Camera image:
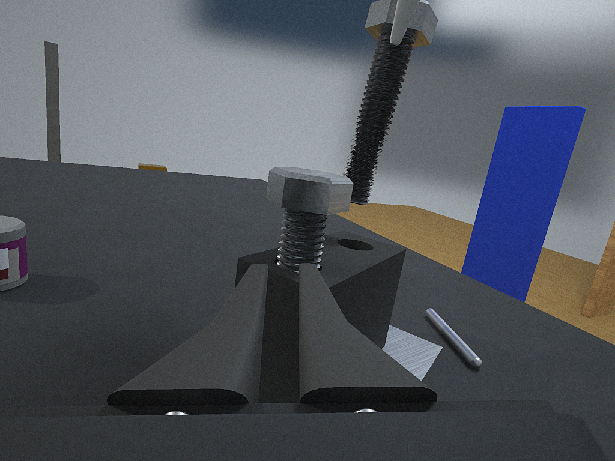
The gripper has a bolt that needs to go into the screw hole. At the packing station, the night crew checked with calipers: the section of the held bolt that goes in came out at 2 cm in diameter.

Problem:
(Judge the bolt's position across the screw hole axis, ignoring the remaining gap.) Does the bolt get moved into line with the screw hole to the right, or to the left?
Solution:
right
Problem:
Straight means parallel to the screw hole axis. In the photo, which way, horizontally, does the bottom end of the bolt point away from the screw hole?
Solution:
Left
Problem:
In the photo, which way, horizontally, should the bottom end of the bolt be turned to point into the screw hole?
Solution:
Right
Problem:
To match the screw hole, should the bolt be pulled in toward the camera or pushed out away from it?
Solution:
Pulled in
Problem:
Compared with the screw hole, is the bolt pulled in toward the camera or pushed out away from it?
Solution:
Pushed out
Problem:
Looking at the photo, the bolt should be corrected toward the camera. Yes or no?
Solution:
Yes
